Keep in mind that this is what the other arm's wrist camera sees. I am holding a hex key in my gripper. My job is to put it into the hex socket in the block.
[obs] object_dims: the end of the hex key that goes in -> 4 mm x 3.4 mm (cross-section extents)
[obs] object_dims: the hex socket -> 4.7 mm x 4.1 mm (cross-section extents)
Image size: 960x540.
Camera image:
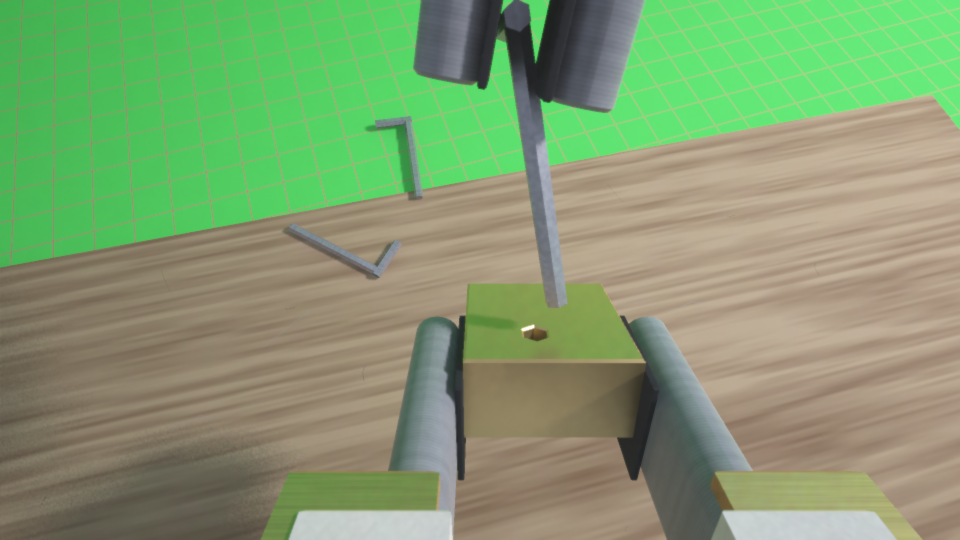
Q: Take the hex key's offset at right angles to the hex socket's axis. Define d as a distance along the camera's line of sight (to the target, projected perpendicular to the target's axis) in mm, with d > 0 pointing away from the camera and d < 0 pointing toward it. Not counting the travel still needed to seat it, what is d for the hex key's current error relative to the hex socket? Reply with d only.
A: 1.3

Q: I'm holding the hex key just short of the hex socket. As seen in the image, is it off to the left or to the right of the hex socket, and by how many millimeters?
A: To the right, 3.3 mm

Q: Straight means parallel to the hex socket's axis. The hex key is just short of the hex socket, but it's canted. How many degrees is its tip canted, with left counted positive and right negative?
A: -10.9°

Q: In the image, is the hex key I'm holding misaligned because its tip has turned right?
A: Yes

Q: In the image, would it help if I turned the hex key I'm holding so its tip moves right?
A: No
